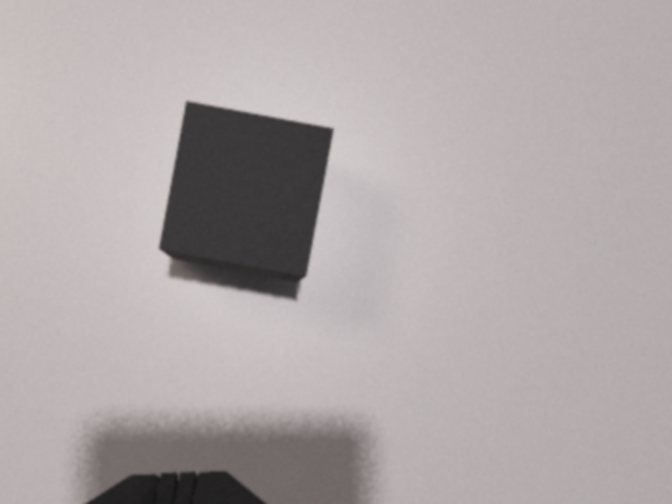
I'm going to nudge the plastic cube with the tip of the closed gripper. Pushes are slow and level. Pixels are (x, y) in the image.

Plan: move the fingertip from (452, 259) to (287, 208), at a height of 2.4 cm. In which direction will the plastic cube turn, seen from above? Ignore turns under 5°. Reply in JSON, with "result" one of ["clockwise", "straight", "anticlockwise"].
{"result": "straight"}
